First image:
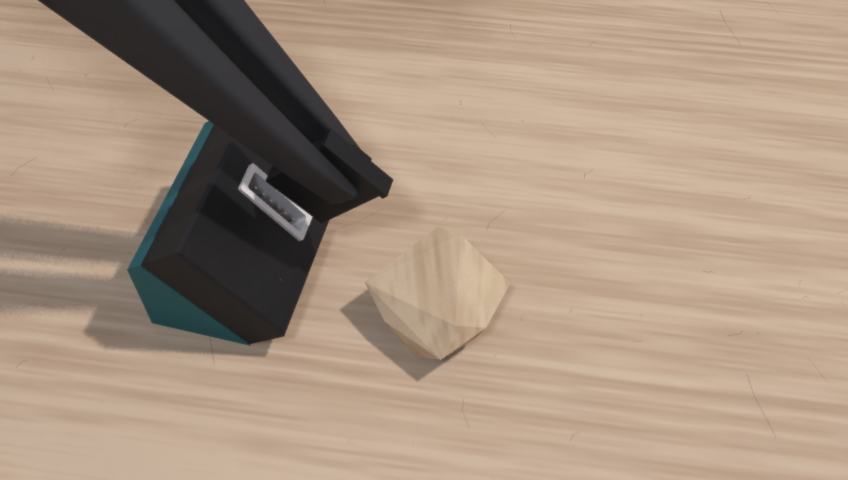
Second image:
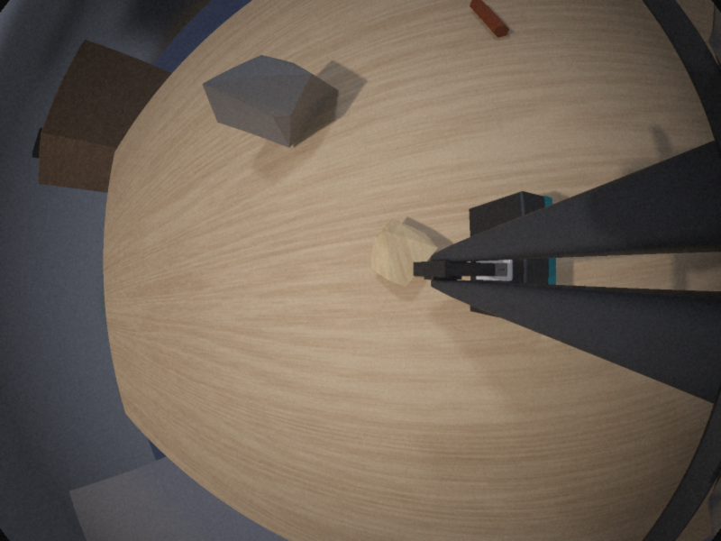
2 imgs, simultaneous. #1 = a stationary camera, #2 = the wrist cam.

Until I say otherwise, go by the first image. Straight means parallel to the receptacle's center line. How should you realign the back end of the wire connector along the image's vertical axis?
Tilt it down
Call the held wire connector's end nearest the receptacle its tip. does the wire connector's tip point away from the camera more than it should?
yes
